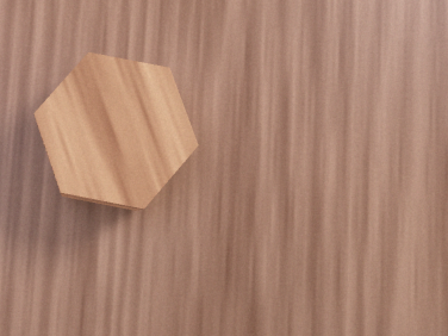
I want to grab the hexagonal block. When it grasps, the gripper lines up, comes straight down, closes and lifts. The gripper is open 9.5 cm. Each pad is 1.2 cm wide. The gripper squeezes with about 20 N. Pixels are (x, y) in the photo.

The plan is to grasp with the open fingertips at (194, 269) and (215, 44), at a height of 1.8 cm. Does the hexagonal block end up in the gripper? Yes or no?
No
